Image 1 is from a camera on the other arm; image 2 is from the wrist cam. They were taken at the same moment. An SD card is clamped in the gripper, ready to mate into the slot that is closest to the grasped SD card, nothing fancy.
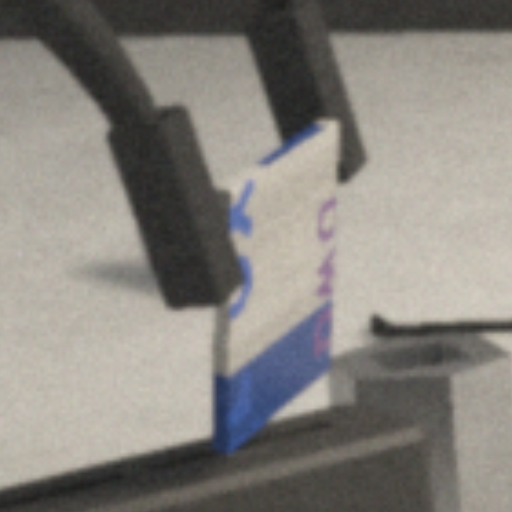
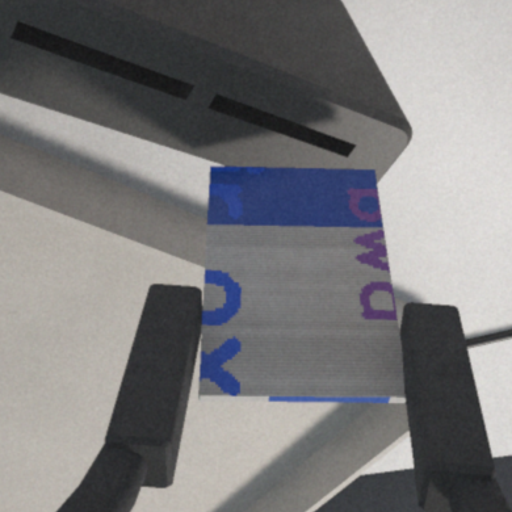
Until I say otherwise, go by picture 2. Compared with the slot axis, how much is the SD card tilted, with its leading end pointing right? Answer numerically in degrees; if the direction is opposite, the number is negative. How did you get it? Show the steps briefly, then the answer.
Leading end at [292, 171]
30 mm back along its center line: [302, 381]
If it were straight, that would be at [346, 351]
The difference has a component of 52.4 px left
At about 8.78 px/mm, that's 52.4 / 8.78 = 6.0 mm
Its back end leans asin(6.0 / 30) = 12° that way, so its leading end points right
Answer: 12
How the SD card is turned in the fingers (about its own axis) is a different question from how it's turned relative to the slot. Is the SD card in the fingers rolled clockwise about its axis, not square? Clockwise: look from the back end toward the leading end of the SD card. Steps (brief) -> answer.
Across its leading end, its midline runs from [210, 169] to [373, 172]
Square in the fingers, that would run from [210, 171] to [374, 170]
So it's rolled about 3° clockwise
Answer: Yes
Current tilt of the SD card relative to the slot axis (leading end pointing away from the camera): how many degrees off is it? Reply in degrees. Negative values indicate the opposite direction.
-9
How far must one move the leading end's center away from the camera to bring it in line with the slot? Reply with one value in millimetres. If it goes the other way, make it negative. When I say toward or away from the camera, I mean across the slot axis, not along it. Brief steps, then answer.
Picture 2: leading end at [292, 171], slot at [285, 127]
Picture 1: leading end at [273, 409], slot at [240, 445]
Let g be the gap along the axis, d the offset away from picture 2's camera, and s the offset to the right in picture 2
s ≈ -0.9 mm
In picture 2 it looks 6.4 mm out along the axis: 0.64 g + 0.76 d + 0.01 s = 6.4
In picture 1 it looks 3.8 mm out along the axis: 0.96 g - 0.07 d + 0.26 s = 3.8
Solving: g = 4.5 mm, d = 4.6 mm
Answer: -4.6
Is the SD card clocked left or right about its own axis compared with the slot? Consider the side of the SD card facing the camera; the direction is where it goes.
Left
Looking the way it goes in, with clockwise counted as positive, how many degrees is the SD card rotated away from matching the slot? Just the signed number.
-28
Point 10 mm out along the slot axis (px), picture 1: [232, 362]
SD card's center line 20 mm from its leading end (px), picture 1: [276, 252]
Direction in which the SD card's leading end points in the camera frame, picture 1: [-0.03, 0.91, 0.41]
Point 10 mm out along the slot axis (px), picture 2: [299, 172]
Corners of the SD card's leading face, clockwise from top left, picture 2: [210, 164], [374, 168], [372, 177], [210, 173]
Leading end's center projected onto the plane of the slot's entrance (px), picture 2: [286, 151]
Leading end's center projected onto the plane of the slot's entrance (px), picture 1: [276, 447]
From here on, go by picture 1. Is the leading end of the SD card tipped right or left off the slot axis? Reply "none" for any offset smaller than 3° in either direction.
Left
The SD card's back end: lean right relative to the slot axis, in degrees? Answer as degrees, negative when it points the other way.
6
